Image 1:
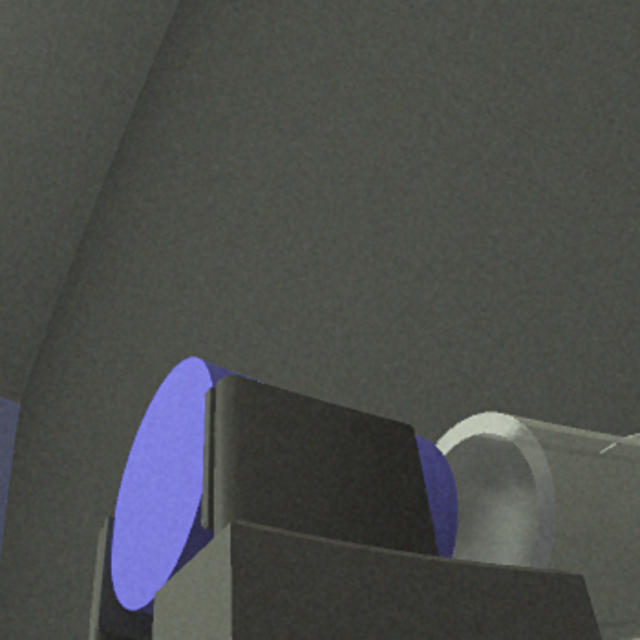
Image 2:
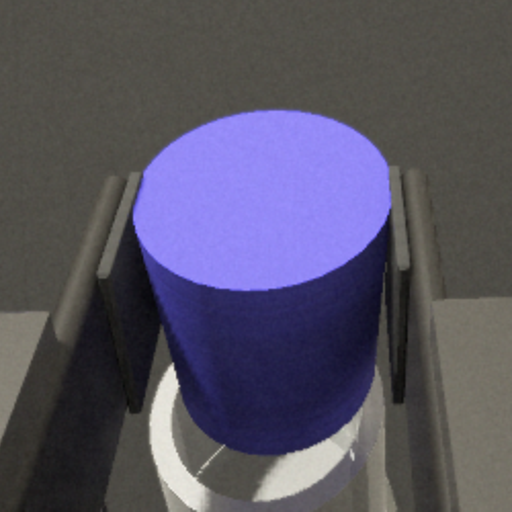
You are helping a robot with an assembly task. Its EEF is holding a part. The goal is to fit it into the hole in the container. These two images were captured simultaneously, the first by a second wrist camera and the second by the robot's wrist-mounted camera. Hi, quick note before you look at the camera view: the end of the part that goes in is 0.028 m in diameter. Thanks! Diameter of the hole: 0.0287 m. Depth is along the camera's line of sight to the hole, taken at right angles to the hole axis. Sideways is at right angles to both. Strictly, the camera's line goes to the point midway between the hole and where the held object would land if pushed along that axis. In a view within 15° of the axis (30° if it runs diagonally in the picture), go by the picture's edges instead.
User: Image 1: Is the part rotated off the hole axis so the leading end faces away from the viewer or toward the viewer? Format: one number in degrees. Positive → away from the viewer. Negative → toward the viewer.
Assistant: +1

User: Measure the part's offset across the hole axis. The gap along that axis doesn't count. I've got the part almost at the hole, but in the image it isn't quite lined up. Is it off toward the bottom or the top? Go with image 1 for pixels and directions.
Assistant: bottom

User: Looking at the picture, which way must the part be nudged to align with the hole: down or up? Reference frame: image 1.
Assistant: Up

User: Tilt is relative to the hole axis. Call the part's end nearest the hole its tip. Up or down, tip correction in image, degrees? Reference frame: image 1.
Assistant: Up 2°

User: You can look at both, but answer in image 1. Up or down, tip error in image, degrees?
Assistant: Down 2°

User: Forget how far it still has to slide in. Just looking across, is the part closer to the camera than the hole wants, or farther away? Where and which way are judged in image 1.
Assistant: closer

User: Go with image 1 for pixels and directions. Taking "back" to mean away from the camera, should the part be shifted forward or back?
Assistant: back

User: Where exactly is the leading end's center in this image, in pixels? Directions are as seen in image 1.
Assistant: (391, 534)

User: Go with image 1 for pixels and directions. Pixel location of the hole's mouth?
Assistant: (469, 530)

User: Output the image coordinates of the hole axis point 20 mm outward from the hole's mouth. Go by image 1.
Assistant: (345, 512)

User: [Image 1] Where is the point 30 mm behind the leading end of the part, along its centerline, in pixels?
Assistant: (163, 483)

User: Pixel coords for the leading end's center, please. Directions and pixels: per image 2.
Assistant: (278, 360)

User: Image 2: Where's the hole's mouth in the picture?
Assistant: (268, 401)

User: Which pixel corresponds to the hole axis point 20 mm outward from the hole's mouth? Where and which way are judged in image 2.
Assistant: (255, 313)

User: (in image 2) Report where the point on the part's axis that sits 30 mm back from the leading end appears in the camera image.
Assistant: (265, 193)

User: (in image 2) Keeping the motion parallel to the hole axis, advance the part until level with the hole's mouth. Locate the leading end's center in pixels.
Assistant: (287, 428)

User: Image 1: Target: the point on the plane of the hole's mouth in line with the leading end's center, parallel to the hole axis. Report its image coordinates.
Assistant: (489, 546)

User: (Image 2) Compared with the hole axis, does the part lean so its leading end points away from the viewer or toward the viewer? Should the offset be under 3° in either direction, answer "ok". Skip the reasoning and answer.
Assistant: ok
